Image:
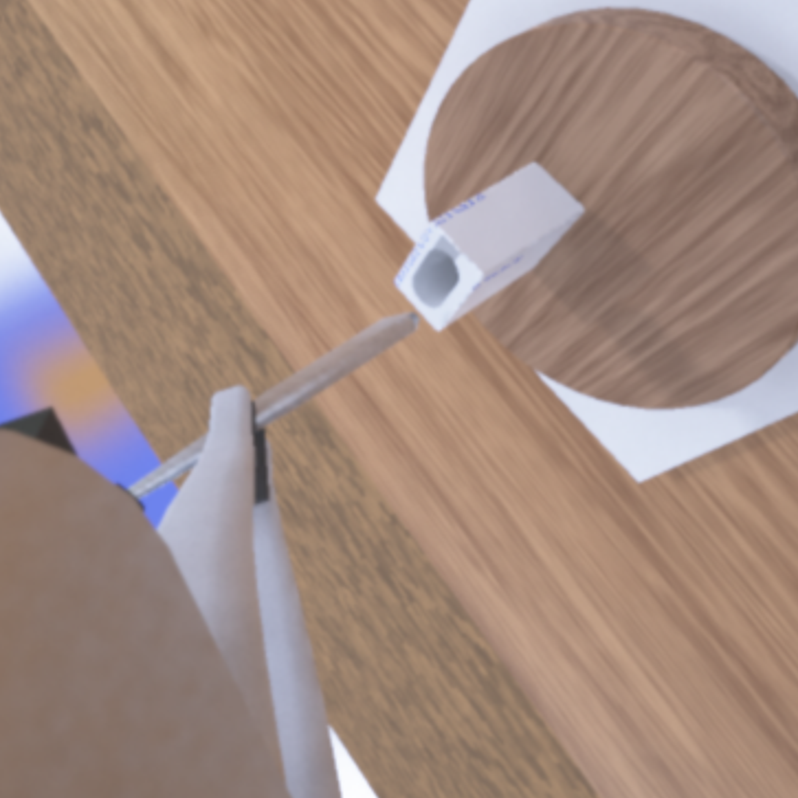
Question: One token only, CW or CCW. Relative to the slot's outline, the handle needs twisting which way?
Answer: CCW
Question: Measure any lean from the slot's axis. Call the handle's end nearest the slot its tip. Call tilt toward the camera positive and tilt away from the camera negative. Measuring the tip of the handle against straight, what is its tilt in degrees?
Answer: +3°
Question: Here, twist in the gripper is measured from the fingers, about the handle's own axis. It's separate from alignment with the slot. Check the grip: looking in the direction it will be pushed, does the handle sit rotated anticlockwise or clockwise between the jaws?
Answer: It sits rotated anticlockwise between the jaws.
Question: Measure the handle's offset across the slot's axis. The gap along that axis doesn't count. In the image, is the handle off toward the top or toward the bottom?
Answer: Bottom
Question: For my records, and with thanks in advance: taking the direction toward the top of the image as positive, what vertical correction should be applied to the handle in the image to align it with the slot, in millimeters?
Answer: +5 mm
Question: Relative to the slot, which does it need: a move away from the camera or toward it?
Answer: toward
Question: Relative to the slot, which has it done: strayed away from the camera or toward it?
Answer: away
